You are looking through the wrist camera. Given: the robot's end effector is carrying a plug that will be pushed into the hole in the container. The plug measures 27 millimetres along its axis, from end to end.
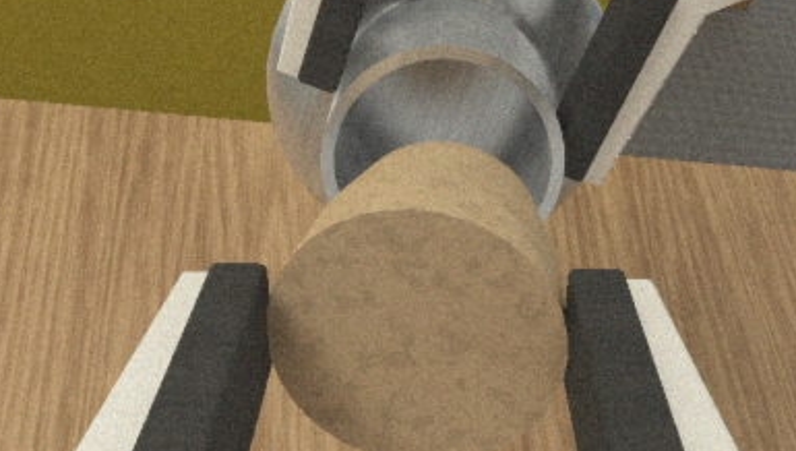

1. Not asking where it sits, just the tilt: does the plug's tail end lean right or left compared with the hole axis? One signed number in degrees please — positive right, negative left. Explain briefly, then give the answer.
Leading end at [442, 232]
20 mm back along its center line: [423, 312]
If it were straight, that would be at [443, 309]
The difference has a component of 20.0 px left
At about 8.73 px/mm, that's 20.0 / 8.73 = 2.3 mm
Its tail end leans asin(2.3 / 20) = 7° that way, so its leading end points right
=> -7
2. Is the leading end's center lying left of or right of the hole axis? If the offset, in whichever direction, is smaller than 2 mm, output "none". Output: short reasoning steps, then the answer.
Leading end at [442, 232], hole at [442, 166]
Gap along the axis ≈ 17.5 mm
Pushed straight in, it lands at [442, 179]
Its miss has a component of 0.6 px left
Scale that way ≈ 6.82 px/mm
Offset = 0.6 / 6.82 = 0.1 mm
=> none
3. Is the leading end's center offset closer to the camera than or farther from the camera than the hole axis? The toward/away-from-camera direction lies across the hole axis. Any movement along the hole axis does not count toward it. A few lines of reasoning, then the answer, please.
Leading end at [442, 232], hole at [442, 166]
Gap along the axis ≈ 17.5 mm
Pushed straight in, it lands at [442, 179]
Its miss has a component of 13.5 px farther from the camera
Scale that way ≈ 6.32 px/mm
Offset = 13.5 / 6.32 = 2.1 mm
=> farther
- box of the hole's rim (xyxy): [334, 59, 551, 262]
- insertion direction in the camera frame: [-0.01, -0.49, 0.87]
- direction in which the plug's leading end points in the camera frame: [0.10, -0.50, 0.86]
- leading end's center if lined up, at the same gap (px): [443, 217]
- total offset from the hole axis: 2.1 mm
